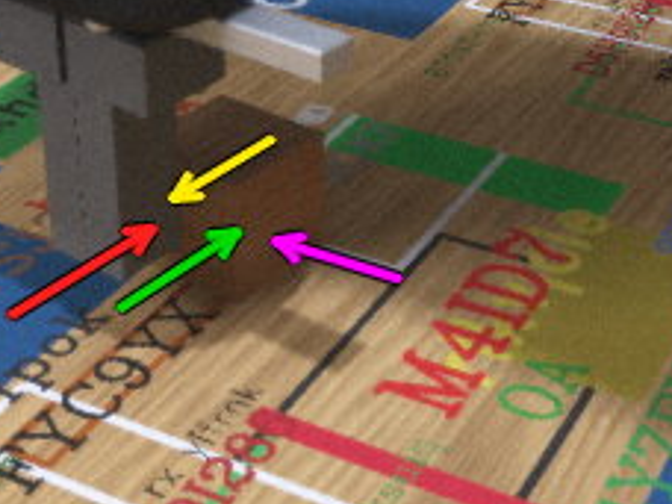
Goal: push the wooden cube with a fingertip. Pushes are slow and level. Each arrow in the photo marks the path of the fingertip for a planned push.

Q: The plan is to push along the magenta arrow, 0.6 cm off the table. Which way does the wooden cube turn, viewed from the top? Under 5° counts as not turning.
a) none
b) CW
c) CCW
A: a
